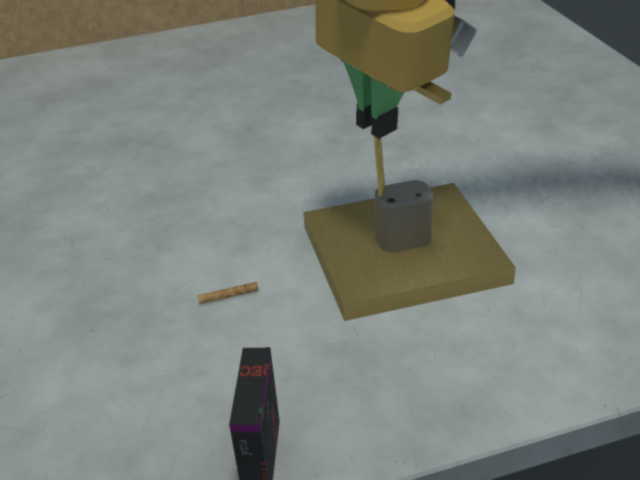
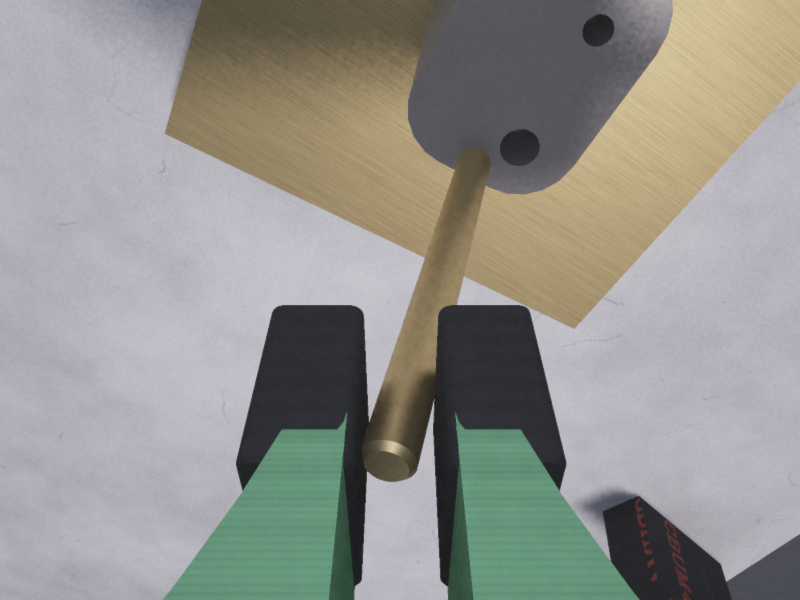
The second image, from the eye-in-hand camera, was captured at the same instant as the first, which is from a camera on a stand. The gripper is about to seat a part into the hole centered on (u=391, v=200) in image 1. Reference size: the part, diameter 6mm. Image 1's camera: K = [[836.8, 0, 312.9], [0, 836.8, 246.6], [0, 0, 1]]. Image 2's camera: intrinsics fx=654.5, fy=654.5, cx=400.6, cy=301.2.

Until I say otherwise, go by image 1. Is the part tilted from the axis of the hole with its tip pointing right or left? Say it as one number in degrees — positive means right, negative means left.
4
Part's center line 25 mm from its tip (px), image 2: [455, 228]
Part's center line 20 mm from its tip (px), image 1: [380, 173]
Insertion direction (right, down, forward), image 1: [0.06, 0.79, 0.61]
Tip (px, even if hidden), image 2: [474, 161]
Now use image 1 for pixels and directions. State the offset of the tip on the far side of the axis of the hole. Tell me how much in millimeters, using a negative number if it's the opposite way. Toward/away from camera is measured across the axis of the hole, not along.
4.3
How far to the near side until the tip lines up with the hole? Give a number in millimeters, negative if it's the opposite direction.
4.3
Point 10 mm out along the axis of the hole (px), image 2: [522, 172]
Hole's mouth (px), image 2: [519, 147]
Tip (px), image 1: [382, 195]
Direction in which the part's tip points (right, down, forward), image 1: [0.12, 0.84, 0.53]
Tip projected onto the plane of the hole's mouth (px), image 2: [474, 156]
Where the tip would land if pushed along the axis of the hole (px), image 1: [382, 197]
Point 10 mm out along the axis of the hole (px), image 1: [391, 190]
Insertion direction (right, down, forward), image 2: [0.10, -0.61, 0.79]
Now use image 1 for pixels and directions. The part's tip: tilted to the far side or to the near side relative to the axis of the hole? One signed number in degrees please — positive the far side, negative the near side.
-5
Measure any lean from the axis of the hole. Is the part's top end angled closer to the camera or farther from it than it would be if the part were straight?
It's angled farther from the camera.
